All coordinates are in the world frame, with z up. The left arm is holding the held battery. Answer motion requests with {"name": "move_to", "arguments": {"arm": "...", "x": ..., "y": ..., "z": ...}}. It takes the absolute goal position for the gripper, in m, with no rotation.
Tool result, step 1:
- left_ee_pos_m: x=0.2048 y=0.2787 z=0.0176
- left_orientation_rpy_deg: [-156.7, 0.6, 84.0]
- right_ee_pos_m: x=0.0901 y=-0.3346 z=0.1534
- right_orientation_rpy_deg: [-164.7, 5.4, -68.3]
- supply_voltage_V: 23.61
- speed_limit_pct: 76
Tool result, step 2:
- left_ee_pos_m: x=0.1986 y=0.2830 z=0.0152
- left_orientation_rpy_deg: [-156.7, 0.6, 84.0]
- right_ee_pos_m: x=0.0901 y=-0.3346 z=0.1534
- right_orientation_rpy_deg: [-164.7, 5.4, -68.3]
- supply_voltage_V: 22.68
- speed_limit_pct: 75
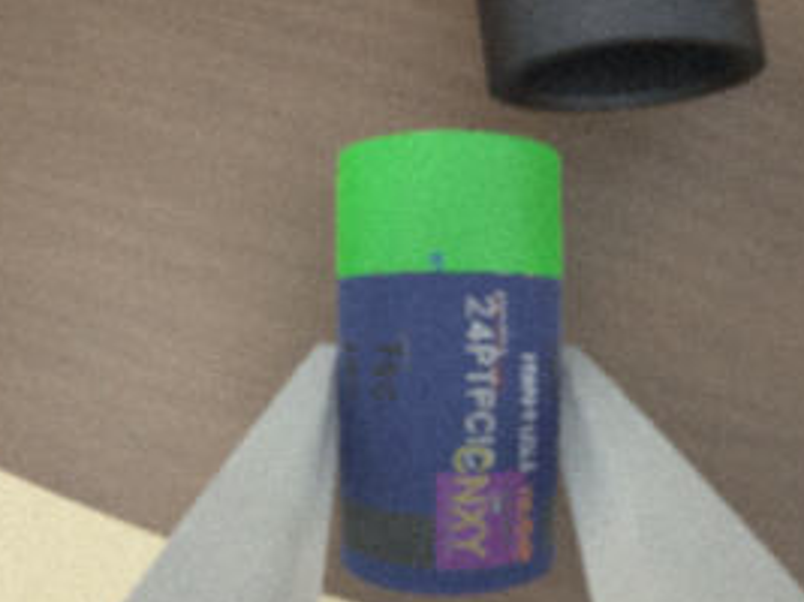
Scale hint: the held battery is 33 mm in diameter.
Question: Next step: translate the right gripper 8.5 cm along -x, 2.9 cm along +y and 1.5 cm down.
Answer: {"name": "move_to", "arguments": {"arm": "right", "x": 0.0051, "y": -0.3056, "z": 0.1384}}
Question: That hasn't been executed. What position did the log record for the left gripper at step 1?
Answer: x=0.2048 y=0.2787 z=0.0176
